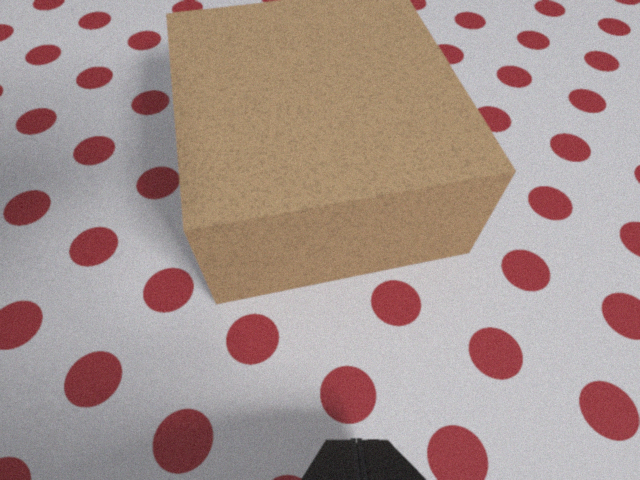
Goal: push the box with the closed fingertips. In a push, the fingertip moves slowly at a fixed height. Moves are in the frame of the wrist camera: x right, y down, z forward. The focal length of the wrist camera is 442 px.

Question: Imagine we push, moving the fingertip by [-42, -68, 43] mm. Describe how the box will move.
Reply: It slides, and turns clockwise by about 30° (seen from above).

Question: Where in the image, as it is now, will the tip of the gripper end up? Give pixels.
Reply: [221, 185]
